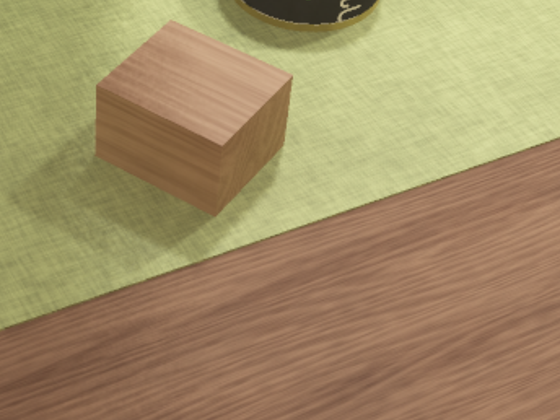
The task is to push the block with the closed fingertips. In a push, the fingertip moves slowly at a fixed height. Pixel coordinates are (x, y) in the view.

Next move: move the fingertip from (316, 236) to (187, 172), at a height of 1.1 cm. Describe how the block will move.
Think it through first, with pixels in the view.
In the view, it goes mostly left.
The center of mass is at (192, 115). Projected to the push's height, it's at (191, 133).
The push's line passes below the center of mass.
Pushing left, below the center of mass, turns it clockwise.
Answer: It slides, and turns clockwise by about 25° (seen from above).
